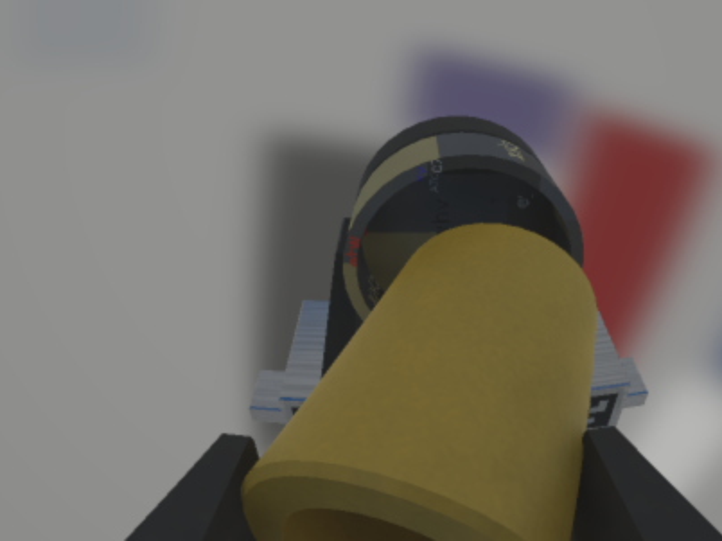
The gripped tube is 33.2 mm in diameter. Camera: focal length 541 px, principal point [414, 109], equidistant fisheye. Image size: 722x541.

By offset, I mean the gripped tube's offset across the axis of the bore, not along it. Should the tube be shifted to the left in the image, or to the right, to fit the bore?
It should be shifted to the left.
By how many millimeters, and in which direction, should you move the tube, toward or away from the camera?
5.3 mm toward the camera
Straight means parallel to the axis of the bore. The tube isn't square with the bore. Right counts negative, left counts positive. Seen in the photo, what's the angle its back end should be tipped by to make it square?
-19°
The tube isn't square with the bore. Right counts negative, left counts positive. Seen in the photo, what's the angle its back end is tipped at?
19°
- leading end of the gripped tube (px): [494, 314]
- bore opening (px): [465, 270]
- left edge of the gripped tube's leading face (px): [401, 316]
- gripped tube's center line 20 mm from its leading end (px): [463, 396]
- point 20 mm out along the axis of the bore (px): [478, 342]
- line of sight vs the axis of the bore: 31°
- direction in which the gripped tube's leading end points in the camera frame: [0.33, -0.23, 0.92]
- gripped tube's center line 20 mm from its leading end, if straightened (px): [514, 398]
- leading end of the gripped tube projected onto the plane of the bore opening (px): [488, 291]
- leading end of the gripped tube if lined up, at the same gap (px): [469, 292]
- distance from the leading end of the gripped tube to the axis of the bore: 6.2 mm
